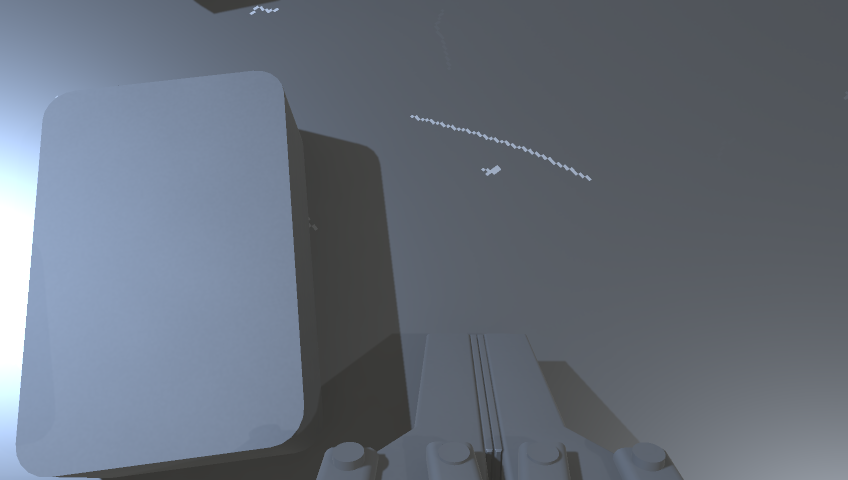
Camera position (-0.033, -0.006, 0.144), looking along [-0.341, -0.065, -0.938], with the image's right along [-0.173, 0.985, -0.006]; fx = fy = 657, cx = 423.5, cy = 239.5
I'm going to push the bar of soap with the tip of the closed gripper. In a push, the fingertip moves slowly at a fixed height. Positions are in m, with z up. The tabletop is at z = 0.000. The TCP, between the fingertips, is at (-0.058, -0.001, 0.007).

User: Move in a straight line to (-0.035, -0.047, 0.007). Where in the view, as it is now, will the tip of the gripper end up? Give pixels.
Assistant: (230, 437)

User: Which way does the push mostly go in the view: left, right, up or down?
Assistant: left

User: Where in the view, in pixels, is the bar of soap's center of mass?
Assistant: (183, 269)

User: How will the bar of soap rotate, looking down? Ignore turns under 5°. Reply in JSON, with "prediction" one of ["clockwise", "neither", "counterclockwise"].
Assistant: {"prediction": "clockwise"}
